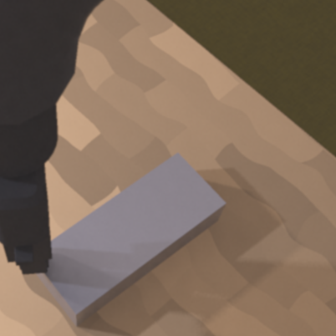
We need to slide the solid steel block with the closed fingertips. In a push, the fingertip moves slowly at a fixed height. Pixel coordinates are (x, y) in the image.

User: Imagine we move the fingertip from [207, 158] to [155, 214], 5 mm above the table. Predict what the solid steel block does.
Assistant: It slides along with almost no turn.
